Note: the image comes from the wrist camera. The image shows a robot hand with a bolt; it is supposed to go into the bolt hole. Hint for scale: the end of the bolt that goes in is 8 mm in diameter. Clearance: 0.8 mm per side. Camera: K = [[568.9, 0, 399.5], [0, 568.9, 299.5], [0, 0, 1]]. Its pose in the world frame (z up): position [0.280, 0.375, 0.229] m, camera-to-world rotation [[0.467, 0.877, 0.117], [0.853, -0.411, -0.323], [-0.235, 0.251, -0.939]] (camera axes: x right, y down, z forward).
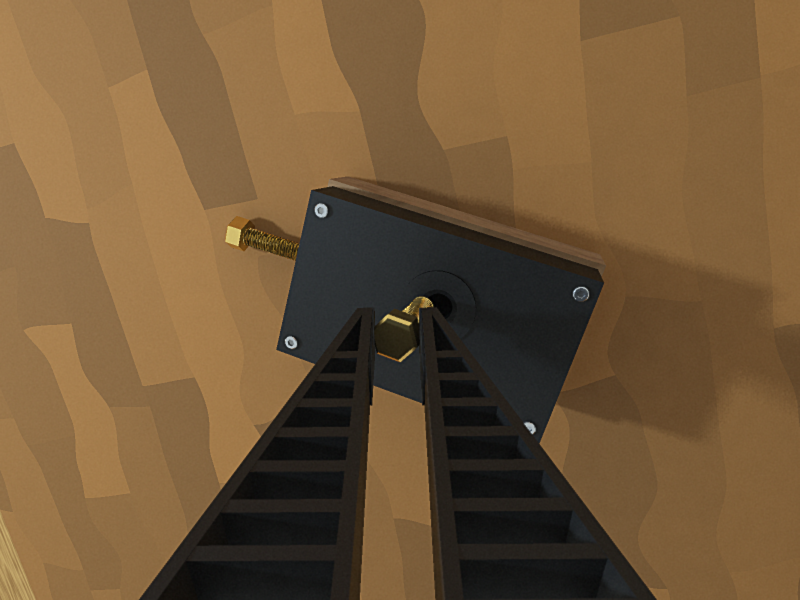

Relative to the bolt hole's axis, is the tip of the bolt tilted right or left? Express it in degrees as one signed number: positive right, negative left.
3
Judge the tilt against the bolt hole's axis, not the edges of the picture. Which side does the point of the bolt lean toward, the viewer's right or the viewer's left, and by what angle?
The viewer's right, 3°
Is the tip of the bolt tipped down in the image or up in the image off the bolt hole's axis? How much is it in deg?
0 degrees
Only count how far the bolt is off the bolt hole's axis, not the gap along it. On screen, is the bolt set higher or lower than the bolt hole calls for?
higher
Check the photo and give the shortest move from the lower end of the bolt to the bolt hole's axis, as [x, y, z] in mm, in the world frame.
[2.9, 3.8, 0.0]
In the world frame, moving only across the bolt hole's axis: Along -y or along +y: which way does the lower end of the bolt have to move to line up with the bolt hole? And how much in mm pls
3.8 mm +y
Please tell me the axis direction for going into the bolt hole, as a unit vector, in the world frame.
[0.00, 0.00, -1.00]
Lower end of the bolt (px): [422, 307]
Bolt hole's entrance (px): [437, 308]
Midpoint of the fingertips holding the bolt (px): [397, 325]
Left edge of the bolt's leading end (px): [411, 306]
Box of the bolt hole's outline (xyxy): [423, 294, 451, 321]
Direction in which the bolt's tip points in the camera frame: [0.28, -0.25, 0.93]
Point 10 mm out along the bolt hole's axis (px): [432, 316]
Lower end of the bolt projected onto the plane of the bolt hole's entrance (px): [424, 305]
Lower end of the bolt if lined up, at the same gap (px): [436, 310]
